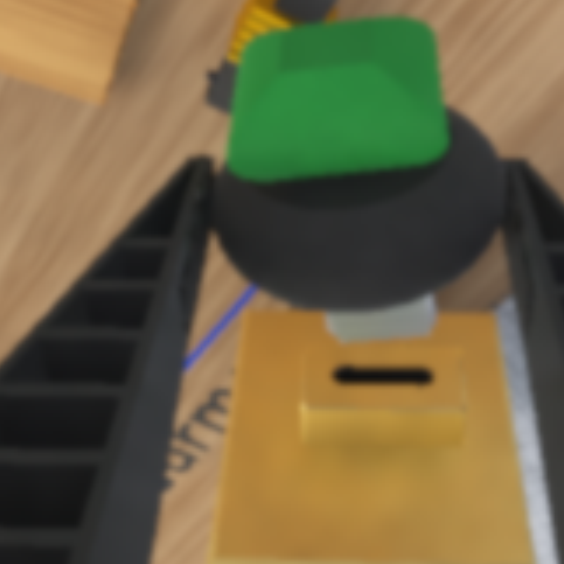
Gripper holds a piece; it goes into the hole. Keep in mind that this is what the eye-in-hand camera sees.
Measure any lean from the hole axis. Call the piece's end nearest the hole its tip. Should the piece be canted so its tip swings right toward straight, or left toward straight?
Left
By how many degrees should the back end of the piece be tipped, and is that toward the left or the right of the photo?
8°, toward the right.
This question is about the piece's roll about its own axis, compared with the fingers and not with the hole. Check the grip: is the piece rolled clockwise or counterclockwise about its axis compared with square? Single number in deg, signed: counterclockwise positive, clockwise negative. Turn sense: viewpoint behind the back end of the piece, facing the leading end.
1
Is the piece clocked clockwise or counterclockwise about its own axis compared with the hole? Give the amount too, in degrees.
0°
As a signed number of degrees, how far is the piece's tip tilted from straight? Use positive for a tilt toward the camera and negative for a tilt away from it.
-7°
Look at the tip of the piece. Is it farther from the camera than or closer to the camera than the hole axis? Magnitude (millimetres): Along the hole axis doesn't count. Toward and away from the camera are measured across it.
closer, 15.4 mm
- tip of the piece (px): (384, 333)
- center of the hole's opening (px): (382, 375)
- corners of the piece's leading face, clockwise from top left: (340, 331), (428, 324), (429, 335), (340, 343)
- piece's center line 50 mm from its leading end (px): (341, 117)
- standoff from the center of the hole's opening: 28.2 mm
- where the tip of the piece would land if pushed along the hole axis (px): (381, 437)
